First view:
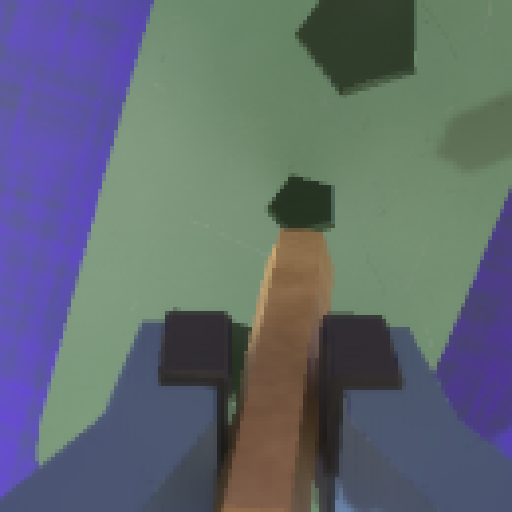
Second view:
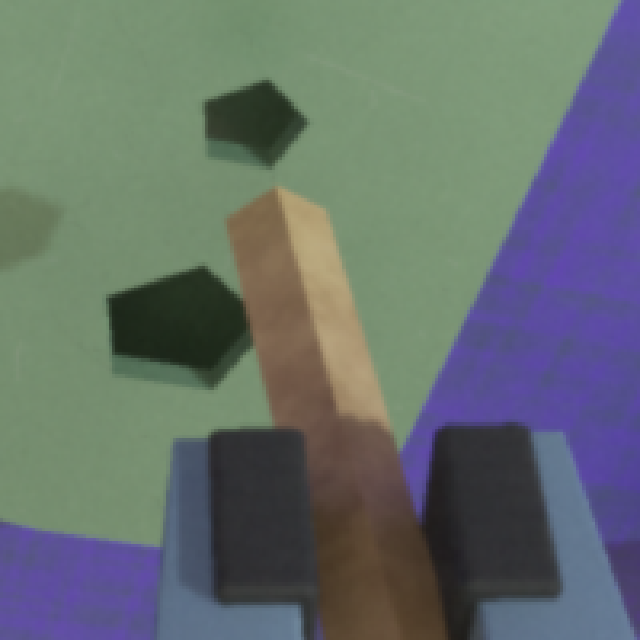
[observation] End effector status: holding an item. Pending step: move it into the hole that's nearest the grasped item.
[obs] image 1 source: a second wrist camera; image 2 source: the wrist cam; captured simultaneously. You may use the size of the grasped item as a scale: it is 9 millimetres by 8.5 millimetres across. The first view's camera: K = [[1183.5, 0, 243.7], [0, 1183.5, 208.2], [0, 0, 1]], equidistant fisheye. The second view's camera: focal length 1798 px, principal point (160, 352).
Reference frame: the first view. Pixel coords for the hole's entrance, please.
(303, 208)
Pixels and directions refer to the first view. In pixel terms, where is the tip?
(300, 256)
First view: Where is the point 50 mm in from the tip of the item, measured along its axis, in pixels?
(267, 467)
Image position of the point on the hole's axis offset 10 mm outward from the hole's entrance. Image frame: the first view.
(305, 236)
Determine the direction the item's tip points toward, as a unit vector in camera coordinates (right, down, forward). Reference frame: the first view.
[0.10, -0.36, 0.93]
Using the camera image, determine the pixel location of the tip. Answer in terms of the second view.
(274, 224)
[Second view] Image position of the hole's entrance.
(252, 126)
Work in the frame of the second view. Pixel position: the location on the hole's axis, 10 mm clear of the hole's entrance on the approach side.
(259, 191)
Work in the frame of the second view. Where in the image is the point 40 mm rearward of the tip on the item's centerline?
(367, 577)
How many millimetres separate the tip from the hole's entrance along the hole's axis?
15.4 mm
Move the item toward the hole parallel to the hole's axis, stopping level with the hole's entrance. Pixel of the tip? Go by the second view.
(261, 122)
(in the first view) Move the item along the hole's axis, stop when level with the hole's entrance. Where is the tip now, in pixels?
(296, 210)
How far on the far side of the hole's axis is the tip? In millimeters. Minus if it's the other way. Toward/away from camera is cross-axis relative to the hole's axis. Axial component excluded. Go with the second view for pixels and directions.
-0.3
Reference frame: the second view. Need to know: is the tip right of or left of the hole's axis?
Right
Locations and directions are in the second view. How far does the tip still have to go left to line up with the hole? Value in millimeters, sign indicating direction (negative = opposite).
0.9
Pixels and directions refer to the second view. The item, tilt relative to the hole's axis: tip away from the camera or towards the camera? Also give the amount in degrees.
Towards, 2°
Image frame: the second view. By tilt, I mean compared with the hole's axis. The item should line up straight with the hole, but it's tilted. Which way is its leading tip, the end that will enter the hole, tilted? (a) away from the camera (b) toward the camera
b
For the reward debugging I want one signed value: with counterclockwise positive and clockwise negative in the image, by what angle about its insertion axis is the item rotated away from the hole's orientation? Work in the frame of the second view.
15°
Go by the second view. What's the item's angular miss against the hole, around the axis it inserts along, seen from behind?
15 degrees counterclockwise
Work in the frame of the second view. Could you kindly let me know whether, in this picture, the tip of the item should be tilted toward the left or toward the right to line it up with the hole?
The tip should be tilted toward the right.
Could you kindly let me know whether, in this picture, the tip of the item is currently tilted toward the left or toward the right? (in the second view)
The tip is tilted toward the left.
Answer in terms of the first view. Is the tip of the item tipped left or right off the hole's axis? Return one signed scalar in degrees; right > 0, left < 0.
5
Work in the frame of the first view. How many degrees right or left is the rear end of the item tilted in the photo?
5° left.
